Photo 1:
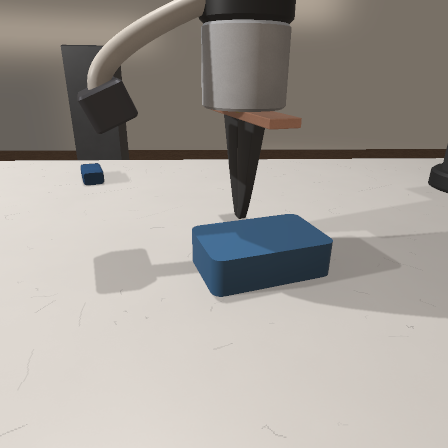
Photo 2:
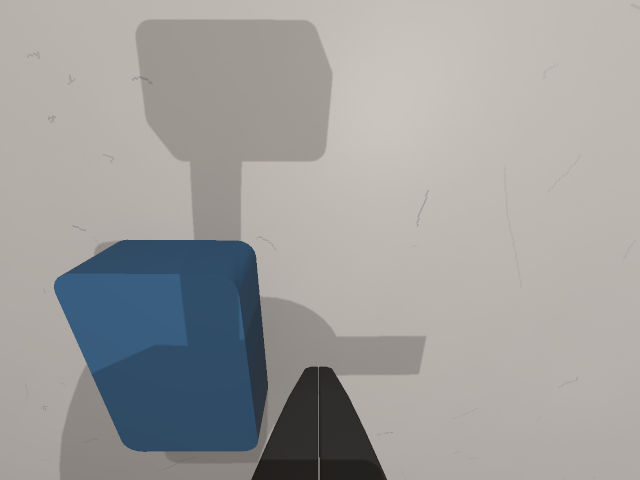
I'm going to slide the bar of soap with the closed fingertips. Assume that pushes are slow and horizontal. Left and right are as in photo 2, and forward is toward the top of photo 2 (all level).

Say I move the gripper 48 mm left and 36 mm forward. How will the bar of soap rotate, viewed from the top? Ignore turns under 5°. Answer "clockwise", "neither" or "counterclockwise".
counterclockwise
